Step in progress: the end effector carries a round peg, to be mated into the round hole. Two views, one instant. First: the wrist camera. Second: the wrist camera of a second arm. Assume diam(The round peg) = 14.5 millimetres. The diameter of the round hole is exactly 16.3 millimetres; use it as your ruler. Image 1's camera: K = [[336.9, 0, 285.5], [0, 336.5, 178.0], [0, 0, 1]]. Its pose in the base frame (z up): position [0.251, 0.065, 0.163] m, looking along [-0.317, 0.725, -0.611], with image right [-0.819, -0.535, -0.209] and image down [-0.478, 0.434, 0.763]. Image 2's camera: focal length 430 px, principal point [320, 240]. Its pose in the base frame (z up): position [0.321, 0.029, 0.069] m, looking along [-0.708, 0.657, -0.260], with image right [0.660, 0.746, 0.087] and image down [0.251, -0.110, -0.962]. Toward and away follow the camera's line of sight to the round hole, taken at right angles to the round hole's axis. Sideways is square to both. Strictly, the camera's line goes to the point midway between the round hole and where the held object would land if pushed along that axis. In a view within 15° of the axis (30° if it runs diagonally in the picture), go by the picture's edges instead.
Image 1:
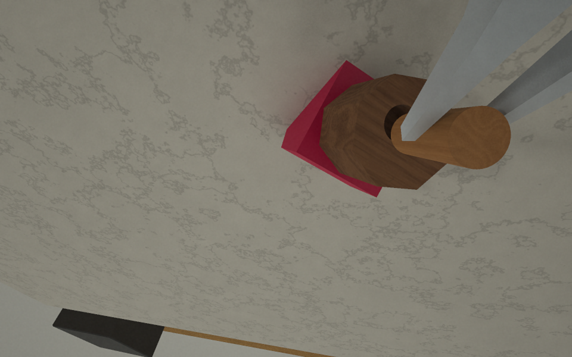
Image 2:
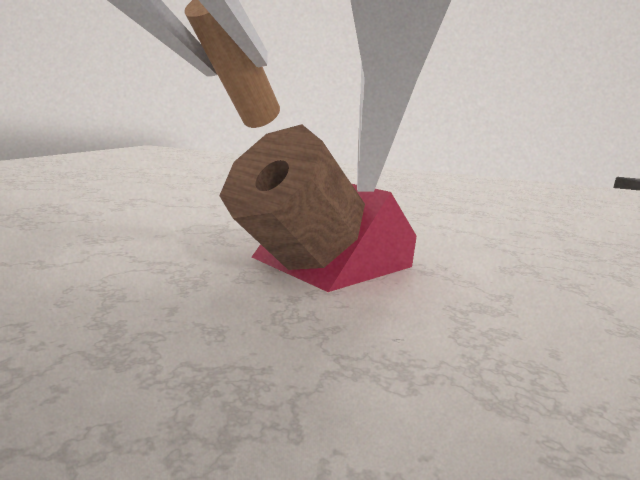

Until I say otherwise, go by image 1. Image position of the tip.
[411, 133]
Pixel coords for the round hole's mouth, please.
[401, 123]
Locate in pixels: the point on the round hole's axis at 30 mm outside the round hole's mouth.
[450, 123]
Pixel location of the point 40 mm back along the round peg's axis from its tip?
[477, 137]
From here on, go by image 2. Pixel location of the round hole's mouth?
[271, 175]
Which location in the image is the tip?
[261, 114]
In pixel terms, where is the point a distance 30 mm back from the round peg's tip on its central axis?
[223, 36]
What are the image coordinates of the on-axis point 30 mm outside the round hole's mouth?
[225, 122]
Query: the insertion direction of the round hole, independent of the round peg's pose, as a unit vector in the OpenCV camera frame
[0.48, 0.54, 0.70]
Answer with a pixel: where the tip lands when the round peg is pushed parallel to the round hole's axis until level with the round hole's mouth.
[297, 161]
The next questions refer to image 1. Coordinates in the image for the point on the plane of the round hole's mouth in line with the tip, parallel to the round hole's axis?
[375, 132]
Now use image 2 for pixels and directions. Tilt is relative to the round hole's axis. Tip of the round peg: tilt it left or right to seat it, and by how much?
Right by 10°
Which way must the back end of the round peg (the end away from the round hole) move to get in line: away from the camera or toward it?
Away from the camera
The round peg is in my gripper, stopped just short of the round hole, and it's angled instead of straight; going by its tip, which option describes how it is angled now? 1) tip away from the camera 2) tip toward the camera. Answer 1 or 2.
1
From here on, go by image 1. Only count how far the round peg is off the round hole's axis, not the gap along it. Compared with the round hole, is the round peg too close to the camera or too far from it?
Too close
